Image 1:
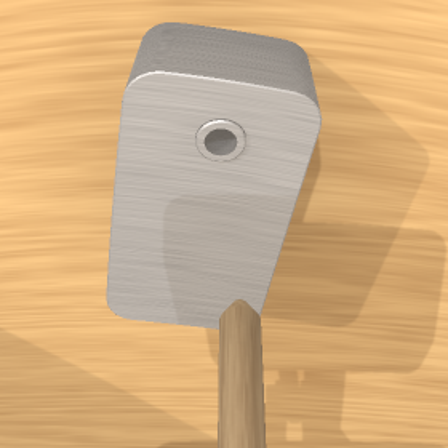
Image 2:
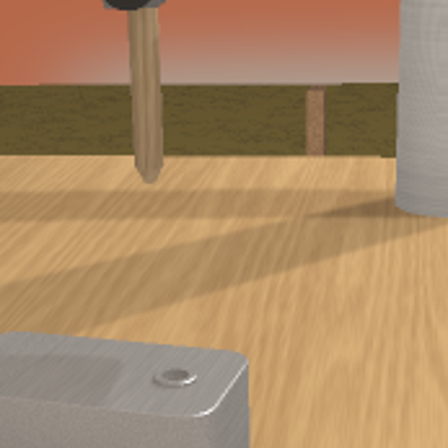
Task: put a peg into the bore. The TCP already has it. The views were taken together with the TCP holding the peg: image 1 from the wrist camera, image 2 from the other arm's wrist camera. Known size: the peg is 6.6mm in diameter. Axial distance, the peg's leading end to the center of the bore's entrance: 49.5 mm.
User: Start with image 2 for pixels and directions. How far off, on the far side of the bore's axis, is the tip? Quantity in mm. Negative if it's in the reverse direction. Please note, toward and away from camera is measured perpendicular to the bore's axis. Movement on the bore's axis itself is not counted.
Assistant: -3.3
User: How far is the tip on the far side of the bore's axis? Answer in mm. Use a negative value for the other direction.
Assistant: -3.3
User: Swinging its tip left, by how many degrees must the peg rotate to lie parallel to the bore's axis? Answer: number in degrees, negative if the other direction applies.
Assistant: -0.7
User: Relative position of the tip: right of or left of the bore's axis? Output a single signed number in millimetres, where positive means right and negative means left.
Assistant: -3.6
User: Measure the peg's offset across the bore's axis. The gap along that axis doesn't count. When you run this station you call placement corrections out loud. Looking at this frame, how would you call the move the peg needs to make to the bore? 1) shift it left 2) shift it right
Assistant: 2
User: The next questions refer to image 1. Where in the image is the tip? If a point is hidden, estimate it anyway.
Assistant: (239, 304)
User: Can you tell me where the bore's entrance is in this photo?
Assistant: (220, 142)
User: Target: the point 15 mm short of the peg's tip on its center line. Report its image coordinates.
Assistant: (240, 372)
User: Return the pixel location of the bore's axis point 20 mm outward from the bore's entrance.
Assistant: (218, 191)
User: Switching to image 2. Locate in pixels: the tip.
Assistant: (150, 182)
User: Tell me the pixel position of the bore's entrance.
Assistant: (175, 374)
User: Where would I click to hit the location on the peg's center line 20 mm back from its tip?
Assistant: (146, 92)
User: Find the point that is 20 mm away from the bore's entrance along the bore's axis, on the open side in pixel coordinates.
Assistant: (171, 298)
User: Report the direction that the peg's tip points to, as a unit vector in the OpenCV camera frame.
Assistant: [0.02, 0.91, 0.41]
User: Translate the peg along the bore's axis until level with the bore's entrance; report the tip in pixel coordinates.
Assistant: (160, 380)
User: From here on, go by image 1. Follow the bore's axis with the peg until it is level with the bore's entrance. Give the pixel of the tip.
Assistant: (239, 153)
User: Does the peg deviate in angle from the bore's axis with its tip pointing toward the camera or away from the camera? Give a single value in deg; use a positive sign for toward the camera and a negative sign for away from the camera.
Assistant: -0.8
